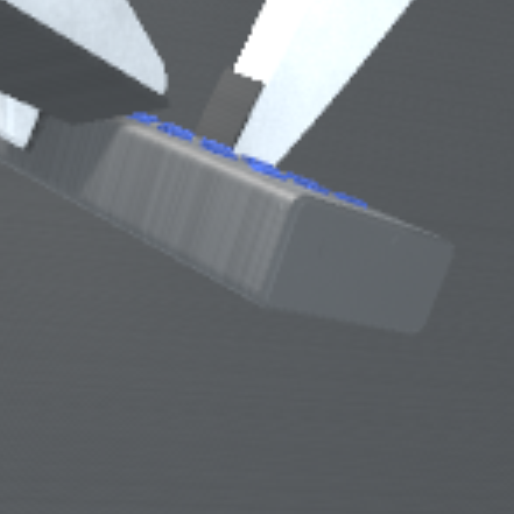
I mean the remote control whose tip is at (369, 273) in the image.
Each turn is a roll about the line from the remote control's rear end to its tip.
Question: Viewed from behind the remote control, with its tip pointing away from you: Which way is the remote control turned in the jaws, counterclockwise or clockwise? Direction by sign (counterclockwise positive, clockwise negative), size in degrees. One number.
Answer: -9
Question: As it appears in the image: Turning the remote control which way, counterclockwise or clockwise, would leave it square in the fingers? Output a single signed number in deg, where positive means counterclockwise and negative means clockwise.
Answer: -9
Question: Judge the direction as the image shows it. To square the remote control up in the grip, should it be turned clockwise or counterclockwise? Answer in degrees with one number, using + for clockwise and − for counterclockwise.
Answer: 9
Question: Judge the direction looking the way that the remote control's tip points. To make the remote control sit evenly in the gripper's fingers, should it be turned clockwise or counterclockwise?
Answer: counterclockwise
